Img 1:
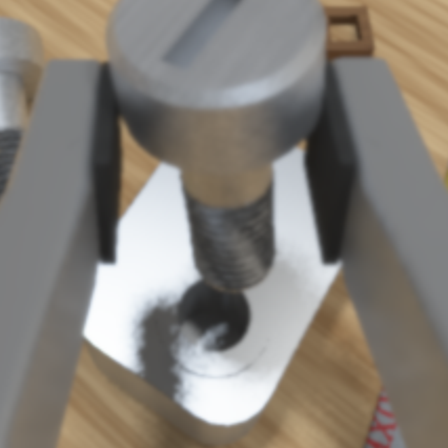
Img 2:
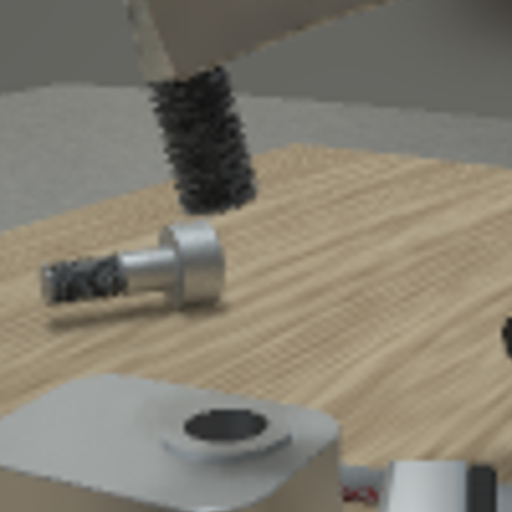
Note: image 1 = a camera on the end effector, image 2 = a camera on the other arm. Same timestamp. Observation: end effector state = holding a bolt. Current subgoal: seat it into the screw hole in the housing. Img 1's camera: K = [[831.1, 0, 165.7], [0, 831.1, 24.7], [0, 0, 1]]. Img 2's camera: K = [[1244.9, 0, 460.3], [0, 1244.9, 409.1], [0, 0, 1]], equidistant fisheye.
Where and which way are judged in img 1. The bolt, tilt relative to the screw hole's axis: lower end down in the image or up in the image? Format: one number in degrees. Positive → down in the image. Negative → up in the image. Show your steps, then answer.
Lower end at [233, 255]
50 mm back along its center line: [218, 76]
If it were straight, that would be at [256, 140]
The difference has a component of 69.1 px up in the image
At about 6.27 px/mm, that's 69.1 / 6.27 = 11.0 mm
Its back end leans asin(11.0 / 50) = 13° that way, so its lower end points down in the image
Answer: 13

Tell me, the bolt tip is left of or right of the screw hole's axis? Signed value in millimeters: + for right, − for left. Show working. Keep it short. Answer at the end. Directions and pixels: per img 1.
Lower end at [233, 255], screw hole at [214, 313]
Gap along the axis ≈ 45.3 mm
Pushed straight in, it lands at [221, 316]
Its miss has a component of 7.3 px right
Scale that way ≈ 4.27 px/mm
Offset = 7.3 / 4.27 = 1.7 mm
Answer: 1.7
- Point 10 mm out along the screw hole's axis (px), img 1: [216, 302]
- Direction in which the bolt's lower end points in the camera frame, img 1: [0.10, 0.72, 0.69]
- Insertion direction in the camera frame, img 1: [0.01, 0.55, 0.84]
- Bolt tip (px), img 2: [220, 202]
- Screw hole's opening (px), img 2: [226, 425]
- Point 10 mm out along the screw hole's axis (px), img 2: [223, 378]
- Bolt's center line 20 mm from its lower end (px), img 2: [194, 104]
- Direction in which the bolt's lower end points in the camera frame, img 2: [0.17, 0.85, 0.50]
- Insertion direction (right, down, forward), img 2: [-0.03, 0.92, 0.38]
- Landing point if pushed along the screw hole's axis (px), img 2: [228, 421]

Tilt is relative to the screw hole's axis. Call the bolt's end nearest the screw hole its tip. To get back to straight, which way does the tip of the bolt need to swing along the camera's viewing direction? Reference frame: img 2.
Toward the camera

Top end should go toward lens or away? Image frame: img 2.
away

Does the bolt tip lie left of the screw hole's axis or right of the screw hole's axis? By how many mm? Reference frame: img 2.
Right, 0.6 mm

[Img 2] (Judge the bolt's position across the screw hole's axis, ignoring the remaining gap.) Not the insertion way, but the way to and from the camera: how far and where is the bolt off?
1.7 mm too far from the camera

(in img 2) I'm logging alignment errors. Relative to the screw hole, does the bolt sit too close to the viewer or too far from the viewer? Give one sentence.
It sits too far from the viewer.
